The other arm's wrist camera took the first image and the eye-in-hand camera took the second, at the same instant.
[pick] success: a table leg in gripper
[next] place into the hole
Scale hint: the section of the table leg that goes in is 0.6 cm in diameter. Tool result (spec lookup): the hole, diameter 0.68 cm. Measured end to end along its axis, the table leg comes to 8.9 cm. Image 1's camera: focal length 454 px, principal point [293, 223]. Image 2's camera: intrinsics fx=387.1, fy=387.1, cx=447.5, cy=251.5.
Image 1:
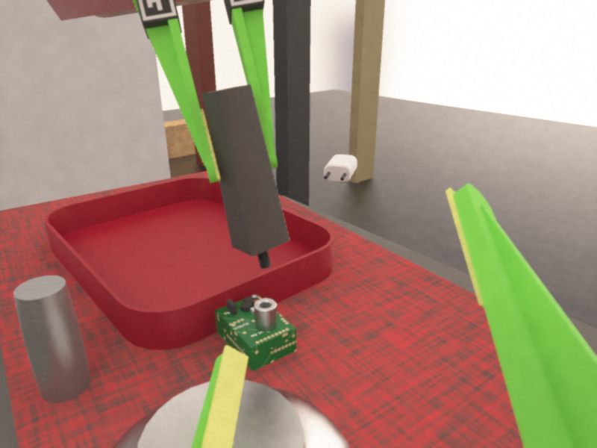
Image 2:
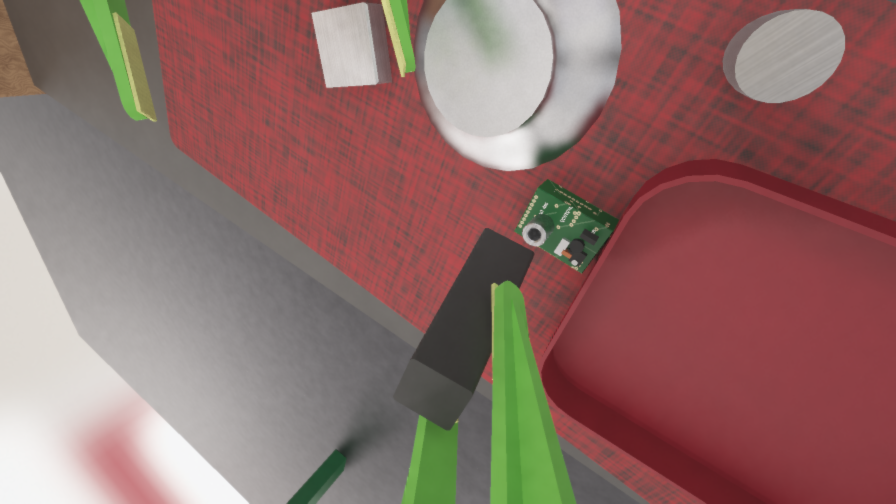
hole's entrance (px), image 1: [265, 304]
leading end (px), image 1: [265, 266]
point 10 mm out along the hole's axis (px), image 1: [264, 288]
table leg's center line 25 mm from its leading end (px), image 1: [255, 221]
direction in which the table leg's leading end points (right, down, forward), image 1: [0.18, 0.93, 0.32]
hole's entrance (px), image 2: [533, 235]
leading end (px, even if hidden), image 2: [505, 248]
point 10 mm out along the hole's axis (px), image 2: [526, 243]
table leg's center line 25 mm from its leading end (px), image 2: [491, 274]
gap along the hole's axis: 27 mm
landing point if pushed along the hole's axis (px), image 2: [526, 226]
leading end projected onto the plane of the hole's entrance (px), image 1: [267, 310]
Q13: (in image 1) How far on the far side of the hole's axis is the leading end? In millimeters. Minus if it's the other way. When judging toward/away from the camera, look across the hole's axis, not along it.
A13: -6
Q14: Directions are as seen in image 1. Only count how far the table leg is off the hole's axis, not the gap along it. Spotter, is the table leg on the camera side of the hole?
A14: Yes
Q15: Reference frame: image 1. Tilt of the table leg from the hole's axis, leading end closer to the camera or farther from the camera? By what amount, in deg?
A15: 5° closer
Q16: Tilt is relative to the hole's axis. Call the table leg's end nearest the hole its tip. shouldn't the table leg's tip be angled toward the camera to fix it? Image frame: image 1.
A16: no
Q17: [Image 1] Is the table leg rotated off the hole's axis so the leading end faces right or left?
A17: right
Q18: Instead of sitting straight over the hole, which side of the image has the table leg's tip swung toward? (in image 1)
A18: Right
